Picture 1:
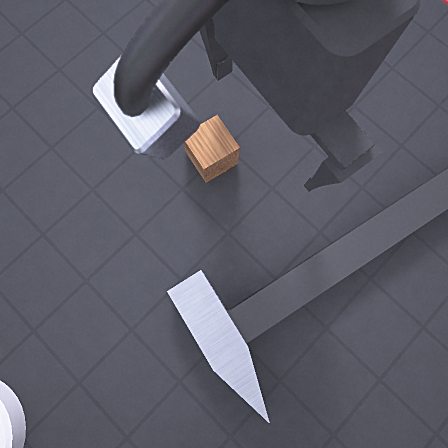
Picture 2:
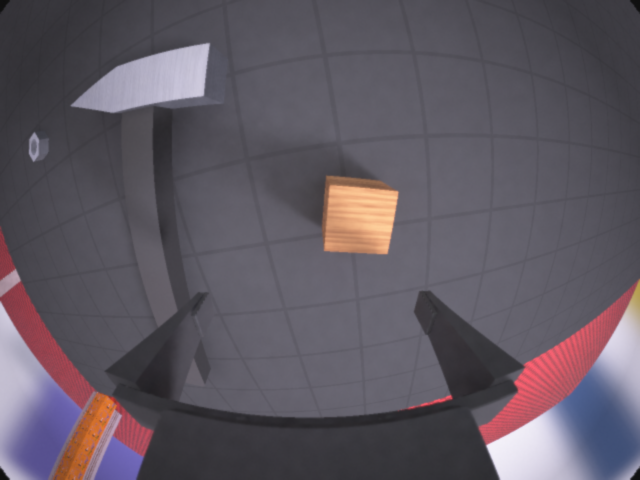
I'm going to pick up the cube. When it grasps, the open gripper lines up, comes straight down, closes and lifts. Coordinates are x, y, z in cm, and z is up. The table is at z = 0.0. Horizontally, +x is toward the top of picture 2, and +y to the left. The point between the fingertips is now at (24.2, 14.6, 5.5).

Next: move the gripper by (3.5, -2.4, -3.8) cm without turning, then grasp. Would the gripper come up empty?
No.

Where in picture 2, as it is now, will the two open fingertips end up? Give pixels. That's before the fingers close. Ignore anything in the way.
(263, 212) and (437, 214)

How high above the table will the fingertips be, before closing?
1.7 cm

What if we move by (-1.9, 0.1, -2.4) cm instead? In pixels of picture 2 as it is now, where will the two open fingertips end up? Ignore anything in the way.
(230, 303) and (394, 302)

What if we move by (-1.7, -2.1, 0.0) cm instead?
(255, 330) and (441, 322)

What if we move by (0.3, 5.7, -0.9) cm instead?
(137, 283) and (304, 291)

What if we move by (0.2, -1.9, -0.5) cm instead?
(248, 295) and (443, 289)
